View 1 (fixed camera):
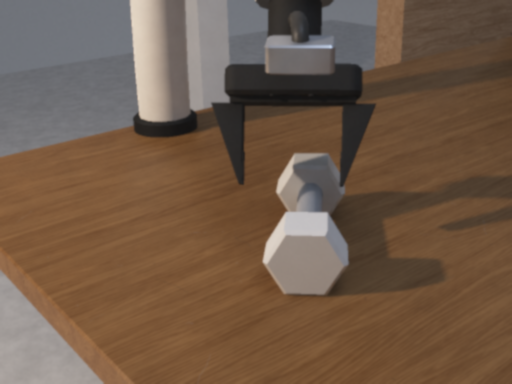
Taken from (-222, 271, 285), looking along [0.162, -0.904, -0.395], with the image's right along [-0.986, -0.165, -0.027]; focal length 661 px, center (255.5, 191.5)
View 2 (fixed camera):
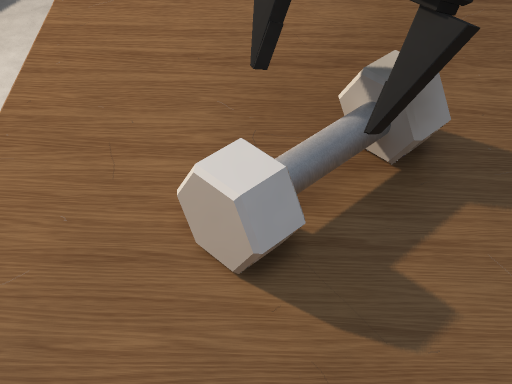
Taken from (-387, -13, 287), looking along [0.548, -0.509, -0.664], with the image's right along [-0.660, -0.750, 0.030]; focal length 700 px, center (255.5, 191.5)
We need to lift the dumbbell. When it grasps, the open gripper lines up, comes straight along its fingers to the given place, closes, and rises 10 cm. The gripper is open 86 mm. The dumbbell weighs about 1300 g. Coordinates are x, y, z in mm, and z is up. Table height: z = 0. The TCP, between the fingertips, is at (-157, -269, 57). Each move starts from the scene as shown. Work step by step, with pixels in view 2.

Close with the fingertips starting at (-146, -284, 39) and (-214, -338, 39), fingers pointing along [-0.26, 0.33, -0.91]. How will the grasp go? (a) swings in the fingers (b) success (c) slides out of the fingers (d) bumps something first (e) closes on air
Open fingertips: (315, 105) and (455, 123)
Their height above the table: 39 mm
Way in: clear.
The fingers overlap it by 23 mm from their tips.
They meet a corner or a slope.
That's too steep for friction to hold.
Answer: c

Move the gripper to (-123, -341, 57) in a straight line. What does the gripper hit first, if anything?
Path of the gripper's tip: (312, 99) to (353, 37)
Height above the table: 57 mm to 57 mm
After 45 mm, a finger hits the dumbbell at (396, 91).
Answer: The dumbbell

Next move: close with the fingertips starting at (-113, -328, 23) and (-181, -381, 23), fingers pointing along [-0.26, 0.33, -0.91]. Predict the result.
Open fingertips: (323, 81) and (449, 97)
Their height above the table: 23 mm
Way in: clear.
The fingers overlap it by 14 mm from their tips.
They meet a corner or a slope.
That's too steep for friction to hold.
Answer: It slips out as the fingers close.
